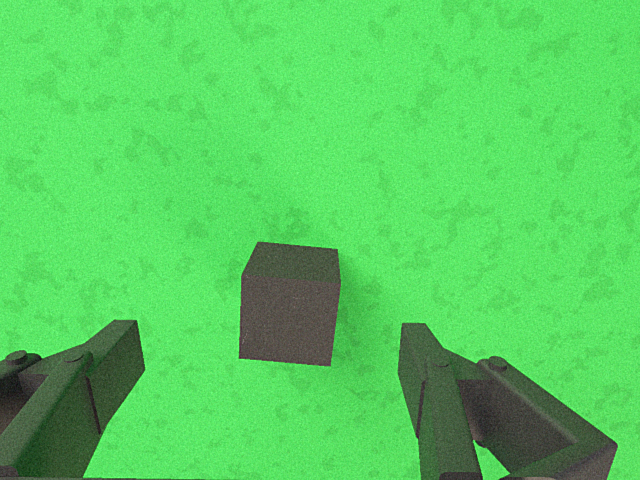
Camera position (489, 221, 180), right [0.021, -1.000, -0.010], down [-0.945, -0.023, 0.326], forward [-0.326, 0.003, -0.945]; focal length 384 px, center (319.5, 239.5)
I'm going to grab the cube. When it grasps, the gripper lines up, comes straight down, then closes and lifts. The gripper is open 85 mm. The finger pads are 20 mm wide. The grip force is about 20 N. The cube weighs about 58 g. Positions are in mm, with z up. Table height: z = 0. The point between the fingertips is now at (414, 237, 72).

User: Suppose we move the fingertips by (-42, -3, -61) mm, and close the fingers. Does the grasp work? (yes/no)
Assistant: no
